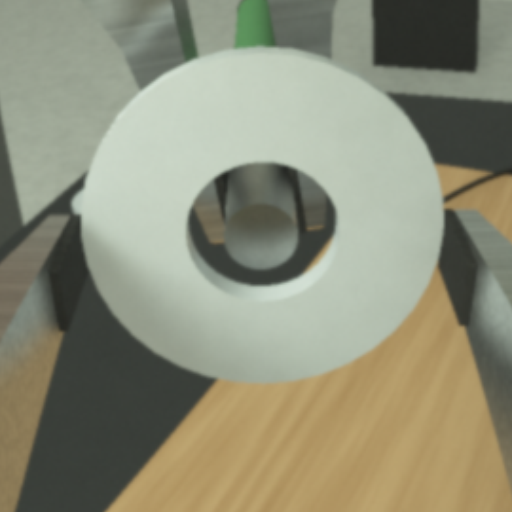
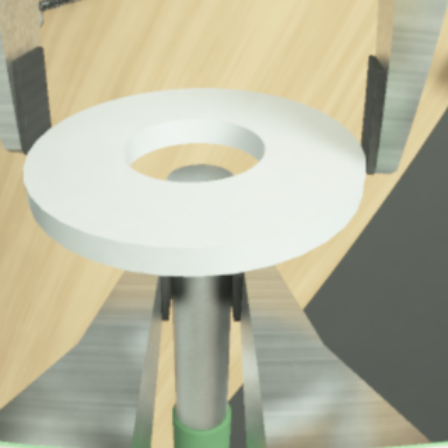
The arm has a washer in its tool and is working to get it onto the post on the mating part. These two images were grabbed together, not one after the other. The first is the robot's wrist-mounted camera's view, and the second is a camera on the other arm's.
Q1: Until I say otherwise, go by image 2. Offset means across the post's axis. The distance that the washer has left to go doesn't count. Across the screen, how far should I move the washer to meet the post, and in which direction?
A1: 0.9 mm to the right
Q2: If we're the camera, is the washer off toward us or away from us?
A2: toward us
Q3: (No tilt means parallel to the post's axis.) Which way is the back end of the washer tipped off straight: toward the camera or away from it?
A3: The back end is tipped toward the camera.
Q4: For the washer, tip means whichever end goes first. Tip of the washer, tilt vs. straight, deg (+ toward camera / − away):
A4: -2.3°
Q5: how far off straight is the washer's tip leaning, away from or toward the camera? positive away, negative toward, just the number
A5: +2.3°
